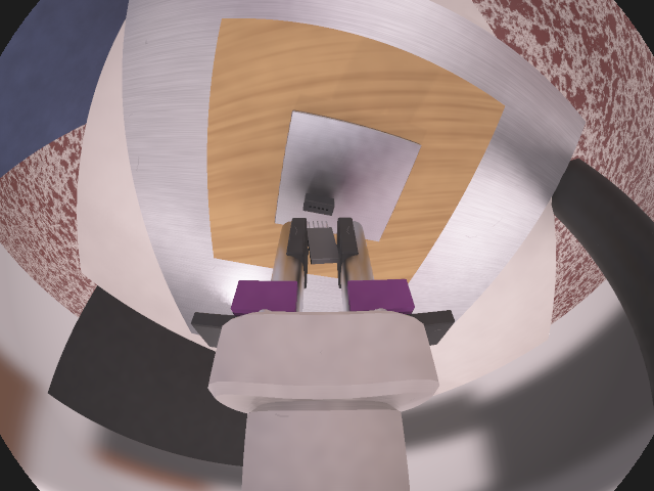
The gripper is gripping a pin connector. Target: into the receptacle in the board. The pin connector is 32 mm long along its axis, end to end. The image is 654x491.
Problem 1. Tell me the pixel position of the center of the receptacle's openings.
(318, 208)

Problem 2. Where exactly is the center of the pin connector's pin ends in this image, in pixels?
(317, 221)

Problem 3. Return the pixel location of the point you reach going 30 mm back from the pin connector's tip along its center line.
(324, 259)

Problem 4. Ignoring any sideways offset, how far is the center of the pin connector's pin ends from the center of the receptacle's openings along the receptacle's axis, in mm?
7 mm

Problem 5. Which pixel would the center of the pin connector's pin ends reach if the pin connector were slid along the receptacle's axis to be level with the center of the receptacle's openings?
(317, 214)

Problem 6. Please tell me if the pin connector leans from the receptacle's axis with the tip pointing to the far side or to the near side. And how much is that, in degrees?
near side, 1.6°

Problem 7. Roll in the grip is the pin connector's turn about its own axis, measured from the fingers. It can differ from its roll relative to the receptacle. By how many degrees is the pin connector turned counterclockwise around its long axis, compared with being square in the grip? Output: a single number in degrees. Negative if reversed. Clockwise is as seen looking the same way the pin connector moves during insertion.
-3.9

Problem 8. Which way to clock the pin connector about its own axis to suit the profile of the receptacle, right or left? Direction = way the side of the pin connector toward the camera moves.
right

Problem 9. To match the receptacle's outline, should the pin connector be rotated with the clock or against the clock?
with

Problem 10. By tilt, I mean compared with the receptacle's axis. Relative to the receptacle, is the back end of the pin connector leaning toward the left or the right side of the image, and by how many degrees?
Toward the right side, 7.5 degrees

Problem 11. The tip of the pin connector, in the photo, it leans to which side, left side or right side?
left

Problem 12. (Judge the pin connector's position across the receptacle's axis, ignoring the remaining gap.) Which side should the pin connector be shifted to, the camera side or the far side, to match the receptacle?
The camera side, 4 mm.
